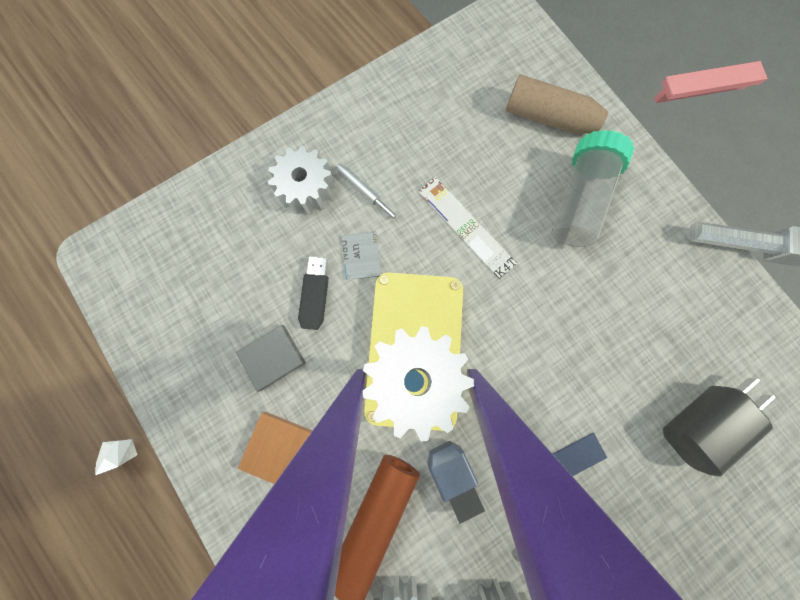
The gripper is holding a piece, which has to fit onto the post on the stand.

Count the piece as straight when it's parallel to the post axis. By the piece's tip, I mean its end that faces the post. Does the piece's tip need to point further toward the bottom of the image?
No

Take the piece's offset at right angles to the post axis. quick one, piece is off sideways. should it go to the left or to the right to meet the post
to the left

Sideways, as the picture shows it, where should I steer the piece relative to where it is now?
Further left
